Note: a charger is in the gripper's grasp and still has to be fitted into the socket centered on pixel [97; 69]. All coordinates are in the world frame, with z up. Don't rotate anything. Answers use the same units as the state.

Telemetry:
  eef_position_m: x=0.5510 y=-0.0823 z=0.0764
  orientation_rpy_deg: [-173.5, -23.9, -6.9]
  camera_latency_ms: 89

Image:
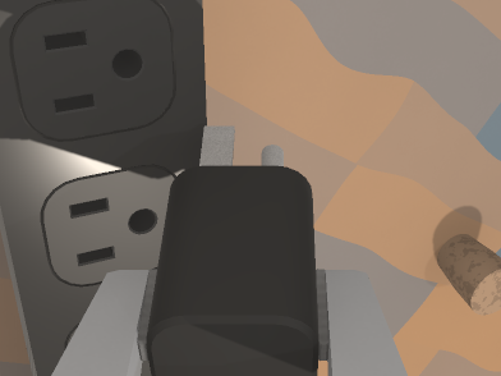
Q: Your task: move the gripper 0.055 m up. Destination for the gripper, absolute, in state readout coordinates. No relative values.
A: x=0.5510 y=-0.0823 z=0.1314
